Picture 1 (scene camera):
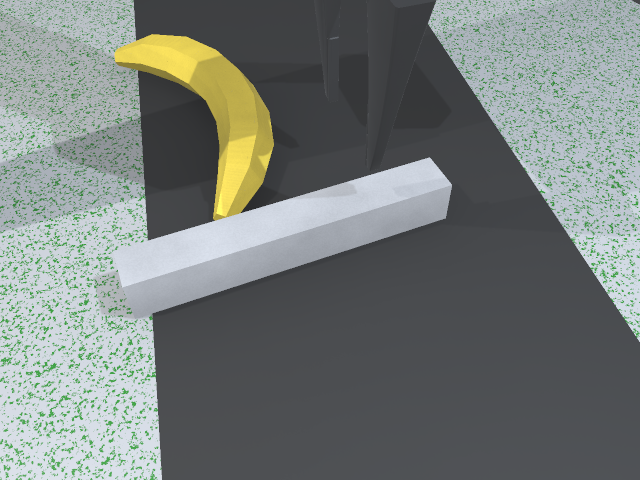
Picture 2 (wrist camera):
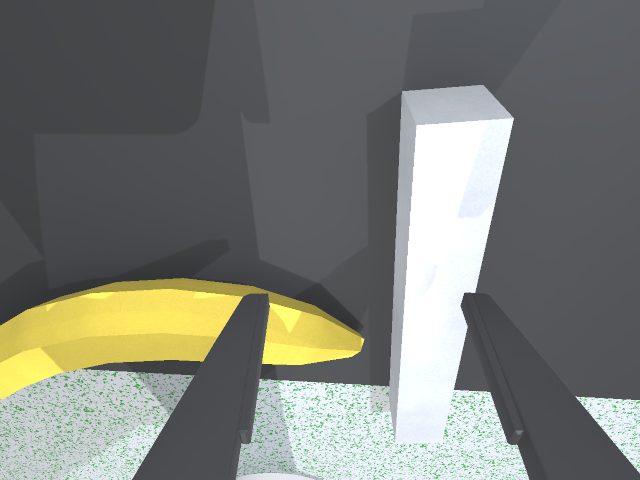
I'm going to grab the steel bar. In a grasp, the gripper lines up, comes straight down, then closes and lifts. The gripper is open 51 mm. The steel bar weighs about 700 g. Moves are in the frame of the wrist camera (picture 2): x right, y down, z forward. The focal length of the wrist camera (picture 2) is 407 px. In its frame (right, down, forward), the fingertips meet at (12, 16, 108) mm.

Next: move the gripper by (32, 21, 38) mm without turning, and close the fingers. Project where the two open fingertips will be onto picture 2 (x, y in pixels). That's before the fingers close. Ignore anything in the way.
(371, 343) and (514, 343)

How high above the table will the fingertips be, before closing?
27 mm

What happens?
The fingers miss it, and close on air.

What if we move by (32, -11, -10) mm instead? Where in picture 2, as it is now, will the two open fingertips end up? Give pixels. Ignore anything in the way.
(395, 259) and (609, 258)

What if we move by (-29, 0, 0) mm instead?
(160, 299) and (351, 298)
